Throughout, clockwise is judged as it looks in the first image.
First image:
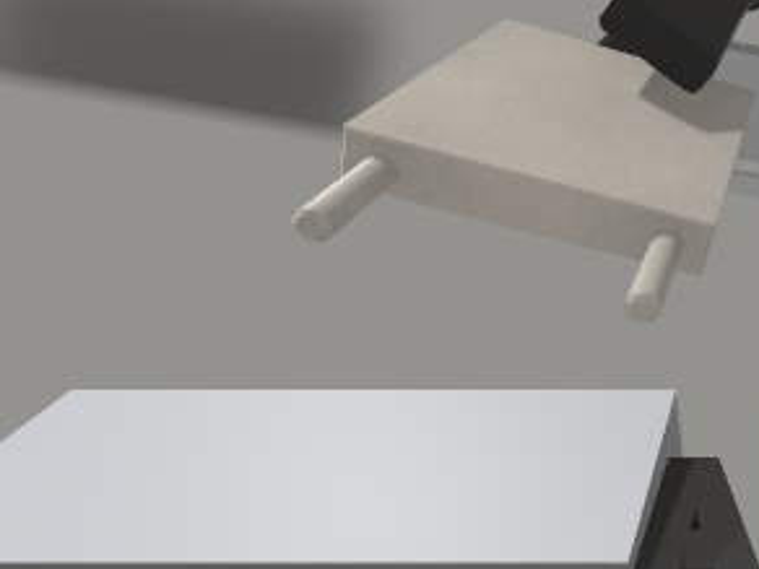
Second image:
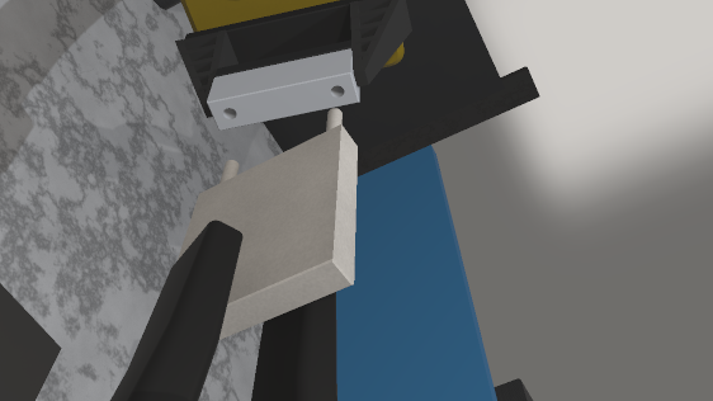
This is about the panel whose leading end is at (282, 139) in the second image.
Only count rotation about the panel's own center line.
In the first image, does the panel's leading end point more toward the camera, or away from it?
toward

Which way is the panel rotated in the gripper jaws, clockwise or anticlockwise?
anticlockwise

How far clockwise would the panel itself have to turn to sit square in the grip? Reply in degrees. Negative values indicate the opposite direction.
22.9
